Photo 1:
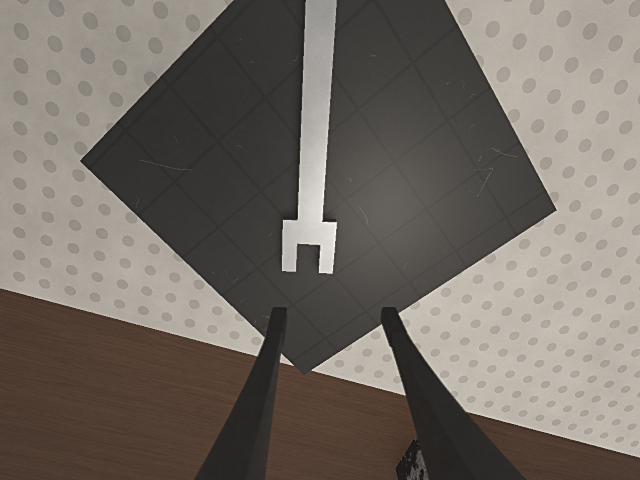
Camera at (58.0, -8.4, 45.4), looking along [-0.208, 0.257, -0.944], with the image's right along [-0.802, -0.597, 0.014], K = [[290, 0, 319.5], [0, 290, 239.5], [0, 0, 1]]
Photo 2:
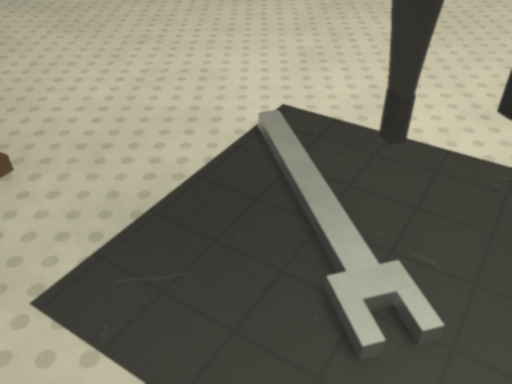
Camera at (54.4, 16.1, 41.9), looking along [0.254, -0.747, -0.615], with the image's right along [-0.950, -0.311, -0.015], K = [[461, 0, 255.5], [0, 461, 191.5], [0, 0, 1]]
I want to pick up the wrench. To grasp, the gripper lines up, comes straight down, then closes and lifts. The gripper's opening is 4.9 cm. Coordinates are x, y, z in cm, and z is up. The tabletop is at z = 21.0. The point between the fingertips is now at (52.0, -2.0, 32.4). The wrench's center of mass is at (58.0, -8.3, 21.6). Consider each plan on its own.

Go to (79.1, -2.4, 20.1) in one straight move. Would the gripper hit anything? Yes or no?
Yes

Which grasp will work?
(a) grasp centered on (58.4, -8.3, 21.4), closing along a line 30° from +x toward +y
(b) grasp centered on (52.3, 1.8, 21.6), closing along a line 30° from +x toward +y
(a)

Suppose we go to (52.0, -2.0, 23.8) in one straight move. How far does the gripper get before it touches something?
All the way

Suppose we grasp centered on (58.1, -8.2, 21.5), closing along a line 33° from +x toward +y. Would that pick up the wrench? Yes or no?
Yes

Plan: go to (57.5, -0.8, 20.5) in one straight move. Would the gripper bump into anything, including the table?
Yes.

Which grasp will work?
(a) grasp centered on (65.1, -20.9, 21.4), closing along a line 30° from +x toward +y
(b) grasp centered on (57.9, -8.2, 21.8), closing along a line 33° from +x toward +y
(b)
